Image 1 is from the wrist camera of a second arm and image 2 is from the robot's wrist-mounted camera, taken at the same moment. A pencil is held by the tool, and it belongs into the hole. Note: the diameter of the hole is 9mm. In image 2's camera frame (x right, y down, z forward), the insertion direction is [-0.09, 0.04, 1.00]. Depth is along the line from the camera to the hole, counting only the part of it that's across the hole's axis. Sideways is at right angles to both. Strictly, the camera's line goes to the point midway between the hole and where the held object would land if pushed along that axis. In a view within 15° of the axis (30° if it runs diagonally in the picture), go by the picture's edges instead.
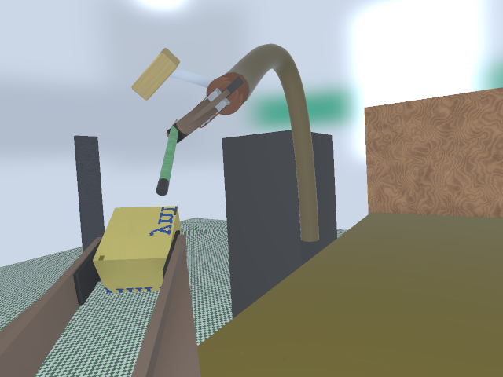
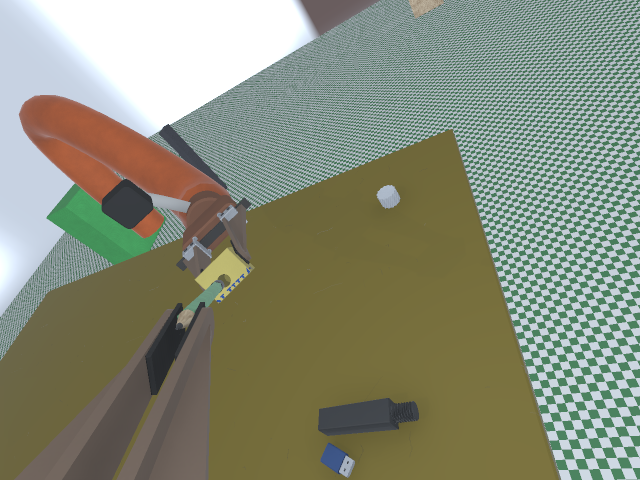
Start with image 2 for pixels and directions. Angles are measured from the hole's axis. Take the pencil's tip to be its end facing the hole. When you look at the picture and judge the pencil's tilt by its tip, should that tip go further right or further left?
The tip should go further right.
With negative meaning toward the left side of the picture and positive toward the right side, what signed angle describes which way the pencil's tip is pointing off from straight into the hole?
-3.2°
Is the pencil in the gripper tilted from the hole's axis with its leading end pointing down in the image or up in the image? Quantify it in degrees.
Down, 0.1°
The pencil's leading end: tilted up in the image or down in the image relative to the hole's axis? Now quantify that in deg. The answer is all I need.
Down, 0.1°
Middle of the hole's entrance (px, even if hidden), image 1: [155, 226]
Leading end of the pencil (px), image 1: [161, 192]
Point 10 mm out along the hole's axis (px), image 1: [158, 213]
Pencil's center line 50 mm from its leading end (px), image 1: [170, 151]
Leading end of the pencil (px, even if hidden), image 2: [218, 285]
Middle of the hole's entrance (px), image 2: [224, 280]
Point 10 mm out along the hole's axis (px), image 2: [221, 282]
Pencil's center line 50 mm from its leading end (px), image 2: [205, 299]
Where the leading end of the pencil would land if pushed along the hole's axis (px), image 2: [226, 279]
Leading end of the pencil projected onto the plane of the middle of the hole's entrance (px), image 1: [152, 227]
